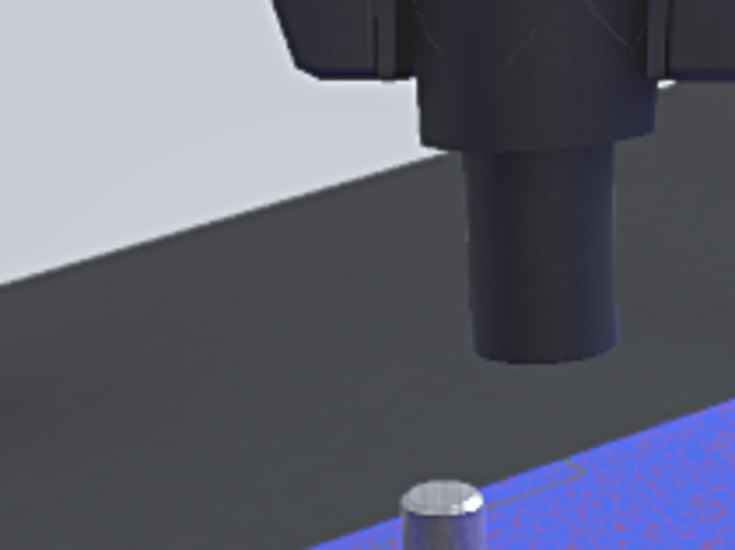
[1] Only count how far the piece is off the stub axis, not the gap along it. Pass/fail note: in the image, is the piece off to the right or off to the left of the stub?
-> Off to the right
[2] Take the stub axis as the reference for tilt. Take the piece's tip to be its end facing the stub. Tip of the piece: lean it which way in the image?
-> Left
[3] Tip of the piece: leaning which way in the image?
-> Right
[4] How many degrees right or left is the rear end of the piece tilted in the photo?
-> 2° left.
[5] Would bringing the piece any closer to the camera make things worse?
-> No
